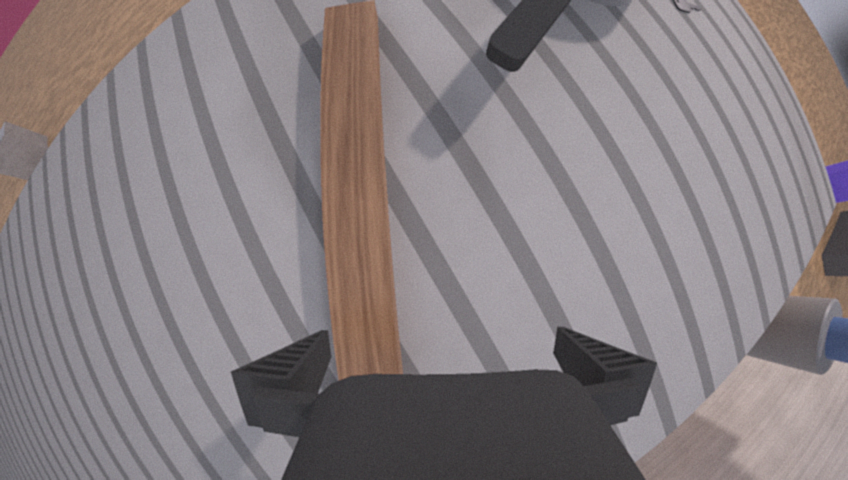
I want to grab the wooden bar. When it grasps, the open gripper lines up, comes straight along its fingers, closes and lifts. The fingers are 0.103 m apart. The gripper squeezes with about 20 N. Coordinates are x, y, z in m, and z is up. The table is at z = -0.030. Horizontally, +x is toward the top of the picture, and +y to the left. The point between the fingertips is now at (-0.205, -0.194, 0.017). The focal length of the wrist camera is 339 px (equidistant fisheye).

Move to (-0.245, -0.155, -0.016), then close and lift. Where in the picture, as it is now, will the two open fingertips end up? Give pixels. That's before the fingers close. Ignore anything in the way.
(287, 390) and (464, 397)

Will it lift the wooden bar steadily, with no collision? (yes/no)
yes

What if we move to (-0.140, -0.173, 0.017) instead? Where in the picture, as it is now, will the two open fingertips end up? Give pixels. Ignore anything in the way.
(288, 201) and (513, 198)
